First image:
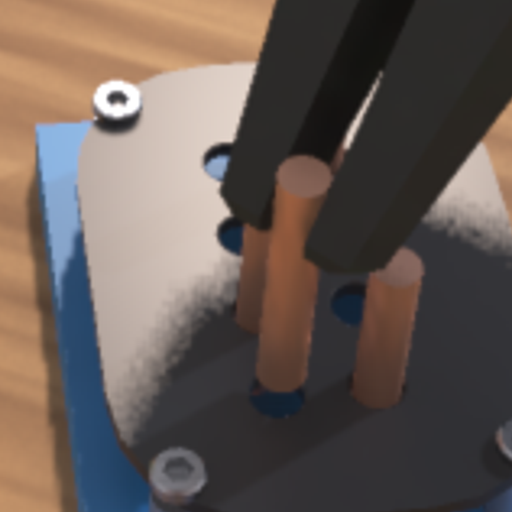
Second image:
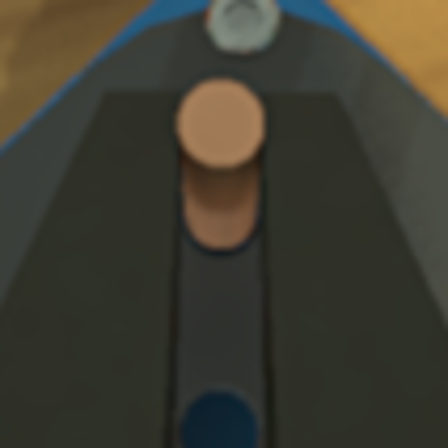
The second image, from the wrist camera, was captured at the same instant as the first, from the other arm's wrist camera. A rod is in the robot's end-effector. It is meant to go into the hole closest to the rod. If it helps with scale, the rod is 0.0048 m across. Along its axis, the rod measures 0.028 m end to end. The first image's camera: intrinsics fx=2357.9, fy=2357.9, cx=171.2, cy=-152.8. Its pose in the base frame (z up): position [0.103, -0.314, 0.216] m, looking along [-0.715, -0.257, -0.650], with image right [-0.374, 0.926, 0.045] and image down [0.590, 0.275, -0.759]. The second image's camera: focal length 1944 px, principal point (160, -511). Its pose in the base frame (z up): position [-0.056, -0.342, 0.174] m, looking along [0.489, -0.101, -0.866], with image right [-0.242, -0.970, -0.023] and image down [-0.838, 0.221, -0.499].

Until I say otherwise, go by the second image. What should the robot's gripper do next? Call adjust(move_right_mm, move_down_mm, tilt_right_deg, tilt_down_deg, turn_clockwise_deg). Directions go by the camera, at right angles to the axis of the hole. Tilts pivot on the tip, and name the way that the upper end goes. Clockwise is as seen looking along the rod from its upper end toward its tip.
adjust(0.0, -0.3, 0, 0, 0)
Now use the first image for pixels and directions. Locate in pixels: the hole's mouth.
(276, 393)
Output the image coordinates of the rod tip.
(281, 371)
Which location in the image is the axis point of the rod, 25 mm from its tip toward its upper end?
(301, 200)
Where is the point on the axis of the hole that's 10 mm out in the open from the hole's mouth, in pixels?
(284, 328)
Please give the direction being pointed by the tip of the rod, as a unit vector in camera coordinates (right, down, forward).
[-0.04, 0.75, 0.66]
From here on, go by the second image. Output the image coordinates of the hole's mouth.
(220, 214)
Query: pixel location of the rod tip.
(220, 211)
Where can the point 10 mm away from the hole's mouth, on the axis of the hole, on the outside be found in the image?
(221, 189)
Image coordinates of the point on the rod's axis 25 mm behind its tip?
(221, 135)
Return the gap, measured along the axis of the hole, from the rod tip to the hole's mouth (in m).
0.003 m
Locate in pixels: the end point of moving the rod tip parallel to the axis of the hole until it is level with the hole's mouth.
(220, 219)
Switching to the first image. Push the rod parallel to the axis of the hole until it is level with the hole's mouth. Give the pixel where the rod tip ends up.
(278, 391)
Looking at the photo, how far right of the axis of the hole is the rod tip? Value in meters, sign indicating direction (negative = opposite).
0.000
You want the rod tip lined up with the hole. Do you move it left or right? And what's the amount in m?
0.000 m
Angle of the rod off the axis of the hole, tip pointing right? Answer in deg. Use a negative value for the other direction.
0
